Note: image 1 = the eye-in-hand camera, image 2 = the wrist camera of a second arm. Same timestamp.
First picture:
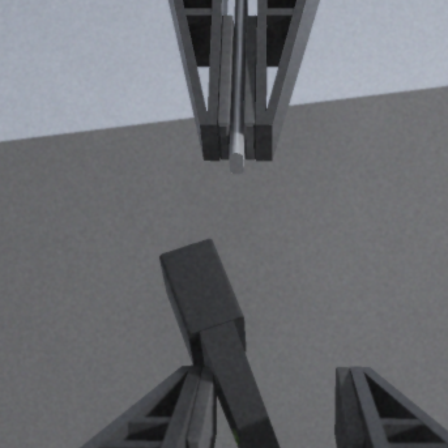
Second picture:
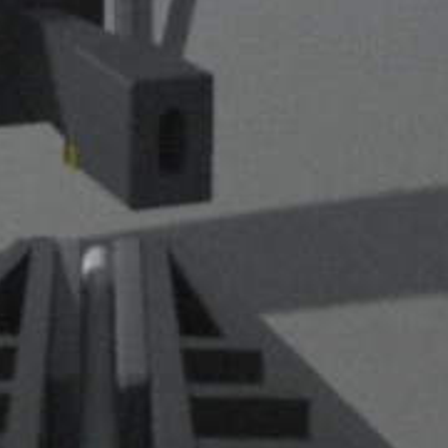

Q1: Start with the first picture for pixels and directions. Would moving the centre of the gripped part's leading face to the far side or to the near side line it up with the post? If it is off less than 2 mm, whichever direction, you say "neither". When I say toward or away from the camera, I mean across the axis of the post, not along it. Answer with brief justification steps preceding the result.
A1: The first picture: leading end at [188, 265], post at [236, 163]
The second picture: leading end at [172, 143], post at [99, 285]
Let g be the gap along the axis, d the offset away from the first picture's camera, and s the offset to the right in the first picture
s ≈ -7.4 mm
In the first picture it looks 16.9 mm out along the axis: 0.81 g + 0.58 d + 0.02 s = 16.9
In the second picture it looks 13.6 mm out along the axis: 0.36 g - 0.93 d - 0.07 s = 13.6
Solving: g = 24.4 mm, d = -4.6 mm
So: Far side
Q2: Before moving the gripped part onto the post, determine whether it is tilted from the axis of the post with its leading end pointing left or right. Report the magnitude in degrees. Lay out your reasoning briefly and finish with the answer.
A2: Leading end at [188, 265]
20 mm back along its center line: [229, 371]
If it were straight, that would be at [181, 380]
The difference has a component of 47.6 px right
At about 6.57 px/mm, that's 47.6 / 6.57 = 7.2 mm
Its tail end leans asin(7.2 / 20) = 21° that way, so its leading end points left
So: Left, 21 deg
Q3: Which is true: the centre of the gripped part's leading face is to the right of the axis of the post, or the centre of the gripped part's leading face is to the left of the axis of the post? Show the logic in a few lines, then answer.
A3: Leading end at [188, 265], post at [236, 163]
Gap along the axis ≈ 24.3 mm
Pushed straight on, it lands at [195, 146]
Its miss has a component of 41.5 px left
Scale that way ≈ 5.57 px/mm
Offset = 41.5 / 5.57 = 7.5 mm
So: Left
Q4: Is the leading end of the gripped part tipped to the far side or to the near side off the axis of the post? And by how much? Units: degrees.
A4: Far side, 2 deg
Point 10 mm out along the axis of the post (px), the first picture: [234, 210]
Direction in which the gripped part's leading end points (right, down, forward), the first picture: [-0.35, -0.79, 0.51]
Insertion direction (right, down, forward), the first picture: [0.01, -0.85, 0.53]
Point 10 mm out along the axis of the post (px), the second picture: [99, 245]
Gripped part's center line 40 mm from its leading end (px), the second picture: [34, 49]
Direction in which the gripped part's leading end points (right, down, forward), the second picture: [0.30, 0.20, -0.93]
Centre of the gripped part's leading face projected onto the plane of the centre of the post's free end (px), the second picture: [184, 226]
